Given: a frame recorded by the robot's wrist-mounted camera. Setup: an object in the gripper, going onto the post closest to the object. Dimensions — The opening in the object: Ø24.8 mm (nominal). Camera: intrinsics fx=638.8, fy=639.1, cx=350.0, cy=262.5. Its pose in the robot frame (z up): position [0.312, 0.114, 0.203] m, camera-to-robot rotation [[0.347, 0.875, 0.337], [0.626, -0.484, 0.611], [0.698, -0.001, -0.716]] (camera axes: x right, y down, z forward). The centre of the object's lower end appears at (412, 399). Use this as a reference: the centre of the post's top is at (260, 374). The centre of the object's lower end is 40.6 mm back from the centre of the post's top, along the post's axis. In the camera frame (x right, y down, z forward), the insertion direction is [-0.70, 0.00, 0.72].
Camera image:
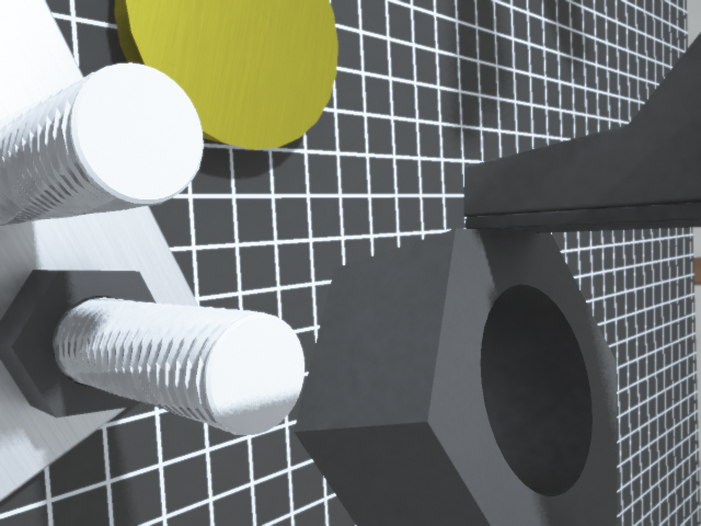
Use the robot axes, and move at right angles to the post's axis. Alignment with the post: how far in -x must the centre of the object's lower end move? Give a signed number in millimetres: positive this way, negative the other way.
-3.2
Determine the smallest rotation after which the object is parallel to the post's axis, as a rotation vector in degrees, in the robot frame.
[7, 11, 0]
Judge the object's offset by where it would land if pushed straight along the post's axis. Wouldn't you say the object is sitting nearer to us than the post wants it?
Yes
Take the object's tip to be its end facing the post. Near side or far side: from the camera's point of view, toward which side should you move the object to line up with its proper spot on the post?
Far side
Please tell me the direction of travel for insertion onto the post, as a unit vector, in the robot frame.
[0.00, 0.00, -1.00]
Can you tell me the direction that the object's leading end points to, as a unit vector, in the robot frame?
[0.19, -0.13, -0.97]
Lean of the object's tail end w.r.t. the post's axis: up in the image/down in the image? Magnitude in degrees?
up, 13 degrees
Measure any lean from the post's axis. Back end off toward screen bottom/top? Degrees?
Toward screen top, 13°
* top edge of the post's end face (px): (272, 318)
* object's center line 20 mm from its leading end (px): (538, 386)
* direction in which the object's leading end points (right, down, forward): [-0.69, 0.23, 0.68]
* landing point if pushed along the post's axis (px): (245, 366)
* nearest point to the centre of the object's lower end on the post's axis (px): (427, 409)
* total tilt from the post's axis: 13 degrees
